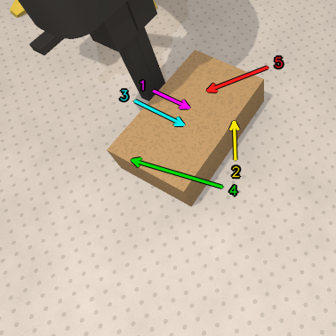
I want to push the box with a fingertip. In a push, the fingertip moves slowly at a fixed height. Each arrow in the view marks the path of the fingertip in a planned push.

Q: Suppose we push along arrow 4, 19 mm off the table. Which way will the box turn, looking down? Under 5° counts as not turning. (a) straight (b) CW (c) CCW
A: b
